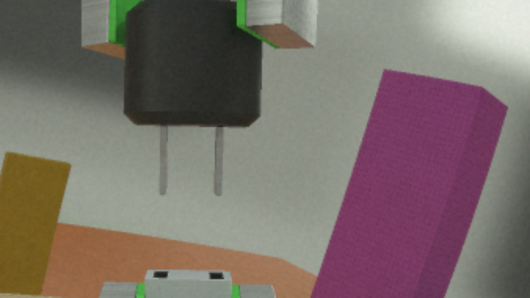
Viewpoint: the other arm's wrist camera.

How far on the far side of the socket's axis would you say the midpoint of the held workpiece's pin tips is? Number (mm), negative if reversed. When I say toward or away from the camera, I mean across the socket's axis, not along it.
6

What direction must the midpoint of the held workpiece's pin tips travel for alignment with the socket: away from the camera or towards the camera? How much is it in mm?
6 mm towards

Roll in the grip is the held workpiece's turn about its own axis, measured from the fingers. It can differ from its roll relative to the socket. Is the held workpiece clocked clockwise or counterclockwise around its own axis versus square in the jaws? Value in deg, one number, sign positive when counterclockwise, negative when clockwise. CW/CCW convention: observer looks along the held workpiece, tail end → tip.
29

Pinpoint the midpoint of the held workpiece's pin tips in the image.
x=190, y=194

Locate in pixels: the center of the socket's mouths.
x=188, y=274

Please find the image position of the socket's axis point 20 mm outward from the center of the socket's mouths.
x=190, y=187

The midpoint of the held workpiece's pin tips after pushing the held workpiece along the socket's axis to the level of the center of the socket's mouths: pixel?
x=188, y=270

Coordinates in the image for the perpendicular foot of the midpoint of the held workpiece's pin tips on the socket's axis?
x=190, y=196
